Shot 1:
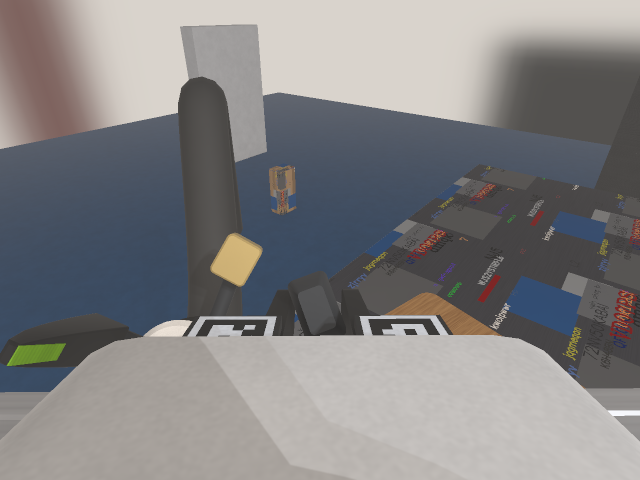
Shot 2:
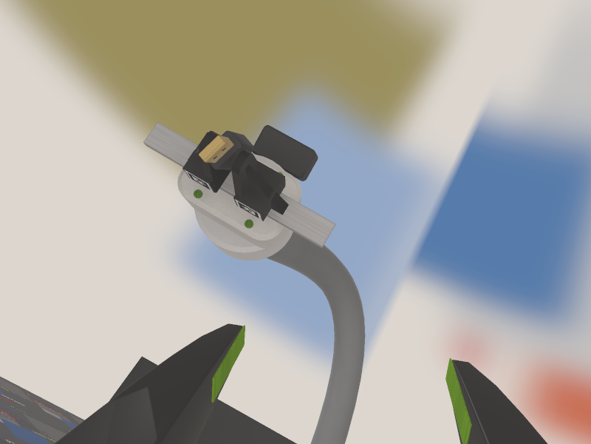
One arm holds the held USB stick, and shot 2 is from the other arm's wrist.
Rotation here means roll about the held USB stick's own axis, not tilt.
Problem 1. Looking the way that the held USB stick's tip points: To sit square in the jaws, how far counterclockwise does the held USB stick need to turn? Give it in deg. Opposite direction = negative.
-19.9
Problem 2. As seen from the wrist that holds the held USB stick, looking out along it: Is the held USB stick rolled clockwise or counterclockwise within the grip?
Counterclockwise
